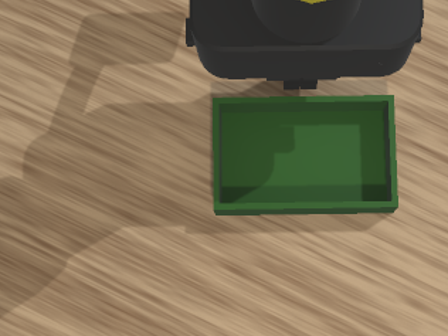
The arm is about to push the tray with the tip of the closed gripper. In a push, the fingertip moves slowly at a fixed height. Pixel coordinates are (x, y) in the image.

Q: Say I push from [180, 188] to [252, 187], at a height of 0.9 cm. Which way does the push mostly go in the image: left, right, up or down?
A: right

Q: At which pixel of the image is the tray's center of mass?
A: [303, 157]

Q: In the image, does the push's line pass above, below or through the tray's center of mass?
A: Below it

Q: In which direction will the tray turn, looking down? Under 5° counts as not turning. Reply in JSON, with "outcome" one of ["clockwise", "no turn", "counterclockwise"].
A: {"outcome": "counterclockwise"}
